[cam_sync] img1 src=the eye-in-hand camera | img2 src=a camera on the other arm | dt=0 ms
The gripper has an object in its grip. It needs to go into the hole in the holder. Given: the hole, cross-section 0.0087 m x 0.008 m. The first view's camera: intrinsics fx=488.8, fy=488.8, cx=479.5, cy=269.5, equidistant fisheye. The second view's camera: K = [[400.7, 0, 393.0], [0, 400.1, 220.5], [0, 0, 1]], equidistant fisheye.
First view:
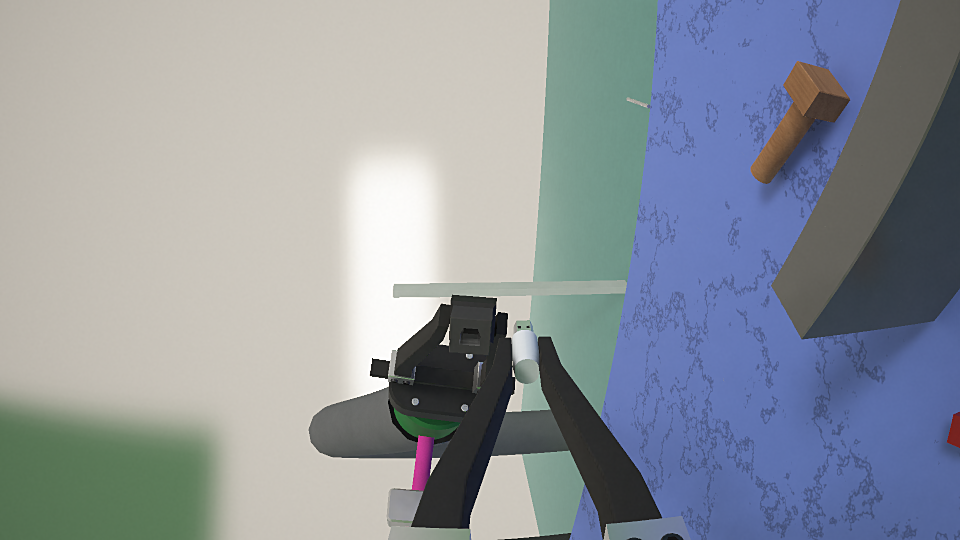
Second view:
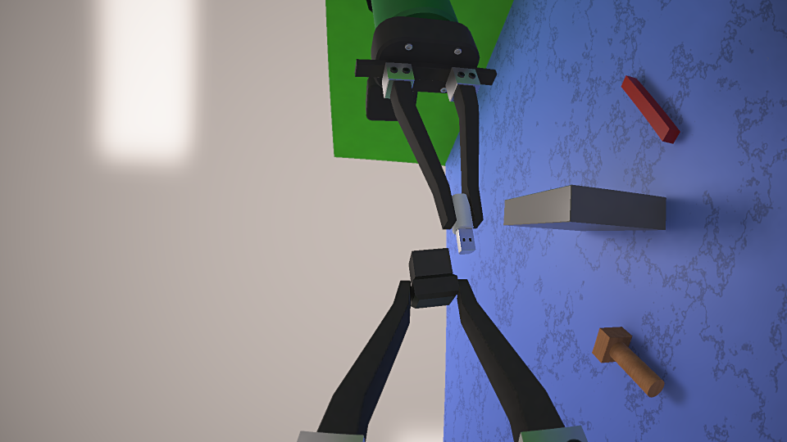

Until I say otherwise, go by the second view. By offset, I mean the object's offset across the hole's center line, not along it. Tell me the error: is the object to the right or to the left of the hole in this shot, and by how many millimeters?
To the right, 19.5 millimeters

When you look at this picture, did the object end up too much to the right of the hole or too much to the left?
right

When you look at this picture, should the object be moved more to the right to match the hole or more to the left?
left

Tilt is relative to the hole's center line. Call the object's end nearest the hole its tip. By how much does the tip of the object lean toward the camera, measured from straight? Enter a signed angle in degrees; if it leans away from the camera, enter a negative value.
-5°

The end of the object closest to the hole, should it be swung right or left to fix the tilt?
It should be swung right.

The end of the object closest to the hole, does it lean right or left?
It leans left.

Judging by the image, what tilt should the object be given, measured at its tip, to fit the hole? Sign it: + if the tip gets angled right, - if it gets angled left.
2°

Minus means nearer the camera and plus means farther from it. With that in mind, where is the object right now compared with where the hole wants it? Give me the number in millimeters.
+12.6 mm

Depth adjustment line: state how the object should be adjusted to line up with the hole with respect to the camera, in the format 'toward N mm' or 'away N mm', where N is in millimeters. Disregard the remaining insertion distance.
toward 12.6 mm

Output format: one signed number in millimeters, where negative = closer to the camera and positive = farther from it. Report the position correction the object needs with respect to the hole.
-12.6
